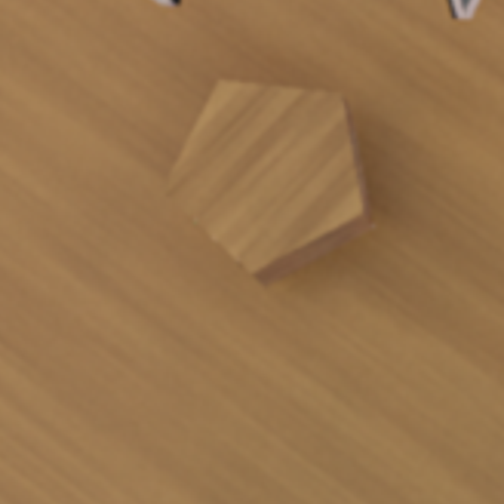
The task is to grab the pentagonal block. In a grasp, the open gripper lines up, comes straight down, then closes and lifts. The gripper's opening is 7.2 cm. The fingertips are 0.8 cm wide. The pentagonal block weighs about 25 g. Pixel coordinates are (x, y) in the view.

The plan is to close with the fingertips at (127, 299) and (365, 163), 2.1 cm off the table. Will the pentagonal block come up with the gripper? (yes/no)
no
